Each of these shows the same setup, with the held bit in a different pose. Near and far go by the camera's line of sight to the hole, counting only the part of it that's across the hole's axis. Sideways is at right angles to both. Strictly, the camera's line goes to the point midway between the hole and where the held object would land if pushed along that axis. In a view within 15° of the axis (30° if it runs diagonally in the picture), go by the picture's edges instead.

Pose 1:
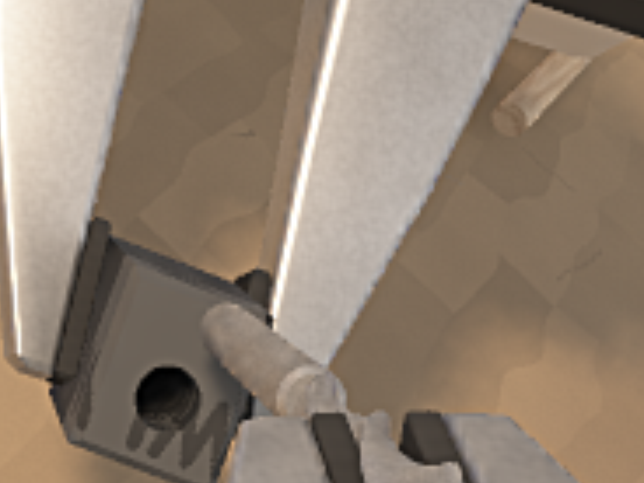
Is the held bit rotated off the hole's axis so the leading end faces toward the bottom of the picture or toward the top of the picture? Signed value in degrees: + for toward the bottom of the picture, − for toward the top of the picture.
3
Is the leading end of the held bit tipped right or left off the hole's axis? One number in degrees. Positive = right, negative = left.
1
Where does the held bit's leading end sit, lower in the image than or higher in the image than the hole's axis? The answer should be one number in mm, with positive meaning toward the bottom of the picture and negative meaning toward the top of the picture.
-7.3
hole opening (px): [168, 399]
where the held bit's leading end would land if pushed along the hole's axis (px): [210, 314]
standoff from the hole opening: 6.6 mm

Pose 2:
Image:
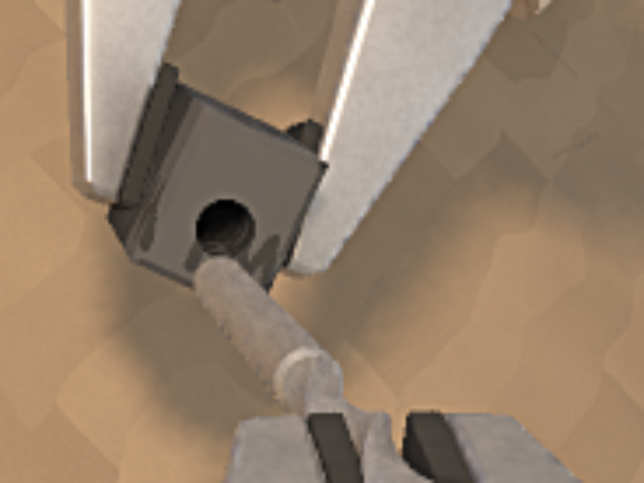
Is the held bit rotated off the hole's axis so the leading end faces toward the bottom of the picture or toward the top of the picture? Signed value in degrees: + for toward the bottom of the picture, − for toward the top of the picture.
3
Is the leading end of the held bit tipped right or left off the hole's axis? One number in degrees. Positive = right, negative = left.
0
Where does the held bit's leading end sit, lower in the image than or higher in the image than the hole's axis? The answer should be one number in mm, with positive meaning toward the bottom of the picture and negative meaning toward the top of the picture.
-0.1
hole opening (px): [225, 229]
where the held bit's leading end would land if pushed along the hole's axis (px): [180, 229]
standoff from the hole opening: 18.3 mm

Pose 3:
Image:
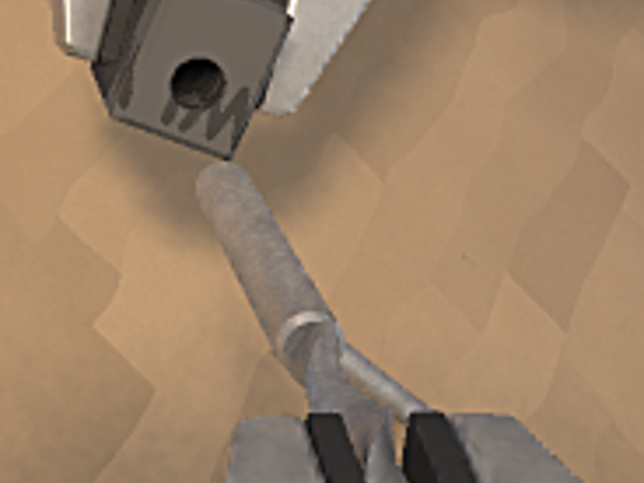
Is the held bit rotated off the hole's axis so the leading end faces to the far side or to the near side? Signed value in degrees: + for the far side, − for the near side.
0
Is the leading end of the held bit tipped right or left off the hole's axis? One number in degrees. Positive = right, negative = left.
0
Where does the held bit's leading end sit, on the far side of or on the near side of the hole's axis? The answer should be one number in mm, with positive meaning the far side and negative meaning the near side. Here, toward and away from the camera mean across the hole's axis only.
-2.1
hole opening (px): [198, 85]
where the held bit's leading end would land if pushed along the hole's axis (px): [164, 81]
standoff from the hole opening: 28.6 mm

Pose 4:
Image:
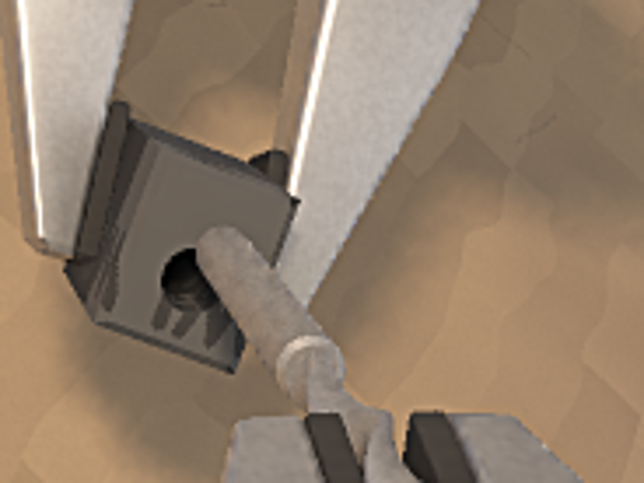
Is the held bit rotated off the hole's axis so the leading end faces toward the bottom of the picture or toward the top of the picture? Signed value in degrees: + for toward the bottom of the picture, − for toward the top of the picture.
-1
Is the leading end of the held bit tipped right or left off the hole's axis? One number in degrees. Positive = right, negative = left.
3
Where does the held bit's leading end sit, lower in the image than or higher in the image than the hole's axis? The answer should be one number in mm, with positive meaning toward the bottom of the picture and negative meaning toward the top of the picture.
-4.1
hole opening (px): [193, 280]
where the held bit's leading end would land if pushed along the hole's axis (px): [204, 235]
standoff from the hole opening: 5.8 mm

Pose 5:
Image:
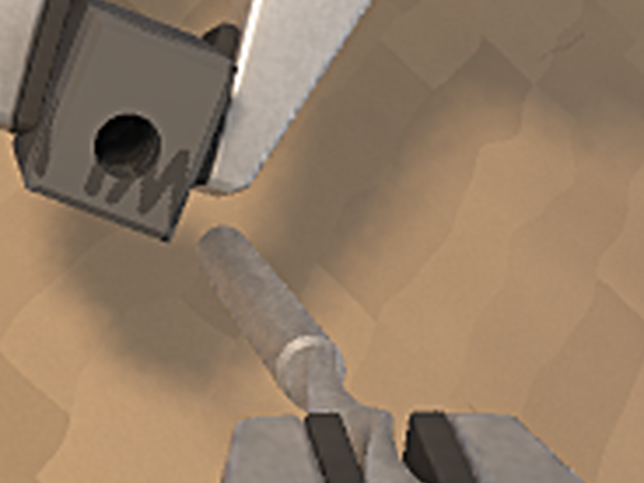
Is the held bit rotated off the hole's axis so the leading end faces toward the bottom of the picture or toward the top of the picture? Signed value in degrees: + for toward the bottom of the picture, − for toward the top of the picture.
1
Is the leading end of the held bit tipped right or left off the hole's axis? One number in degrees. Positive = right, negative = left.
0
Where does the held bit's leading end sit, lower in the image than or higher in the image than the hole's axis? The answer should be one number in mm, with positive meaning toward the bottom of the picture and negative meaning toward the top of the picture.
8.1
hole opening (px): [127, 147]
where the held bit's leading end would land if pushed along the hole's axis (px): [211, 237]
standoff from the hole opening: 4.2 mm

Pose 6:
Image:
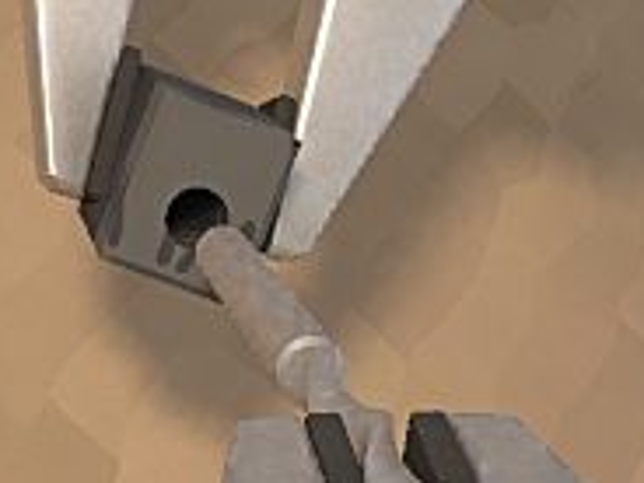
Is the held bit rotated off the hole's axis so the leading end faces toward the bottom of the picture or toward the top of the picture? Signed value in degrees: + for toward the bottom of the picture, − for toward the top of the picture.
0
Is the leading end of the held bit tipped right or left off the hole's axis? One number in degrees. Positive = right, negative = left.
0
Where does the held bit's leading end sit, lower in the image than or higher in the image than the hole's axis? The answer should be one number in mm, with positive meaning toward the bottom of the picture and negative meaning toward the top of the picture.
0.0
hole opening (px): [197, 218]
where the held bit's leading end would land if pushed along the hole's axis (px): [197, 218]
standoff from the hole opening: 10.7 mm

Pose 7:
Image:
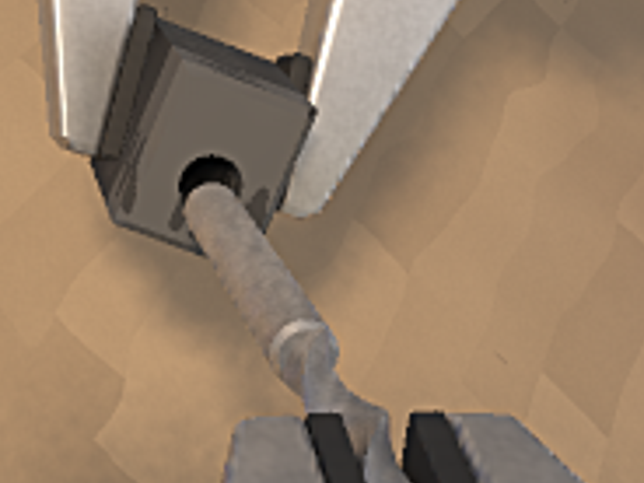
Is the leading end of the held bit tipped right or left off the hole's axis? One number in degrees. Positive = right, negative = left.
-1
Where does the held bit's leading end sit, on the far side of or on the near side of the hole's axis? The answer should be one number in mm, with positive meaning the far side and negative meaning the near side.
-2.6
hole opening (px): [210, 185]
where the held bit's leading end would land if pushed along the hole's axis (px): [187, 168]
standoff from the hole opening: 10.4 mm

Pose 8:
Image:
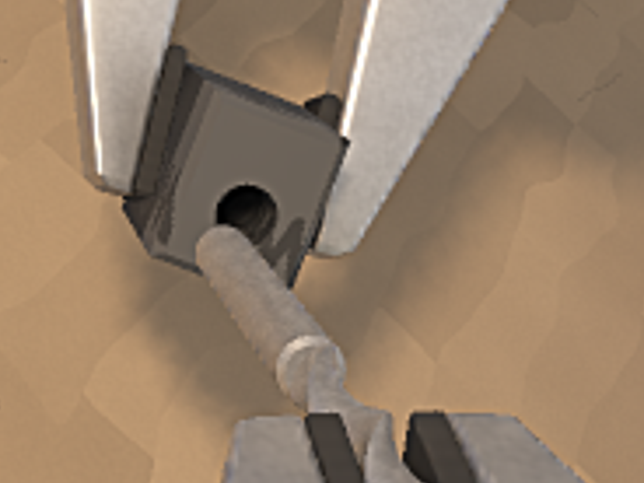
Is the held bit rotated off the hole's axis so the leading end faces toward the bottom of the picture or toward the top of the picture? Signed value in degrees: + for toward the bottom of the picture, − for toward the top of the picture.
0
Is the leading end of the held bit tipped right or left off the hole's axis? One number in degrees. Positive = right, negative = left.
0
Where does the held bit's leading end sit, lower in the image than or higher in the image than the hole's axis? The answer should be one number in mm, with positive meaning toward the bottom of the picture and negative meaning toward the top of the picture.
0.1
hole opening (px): [246, 216]
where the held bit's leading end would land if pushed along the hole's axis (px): [196, 217]
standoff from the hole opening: 11.1 mm
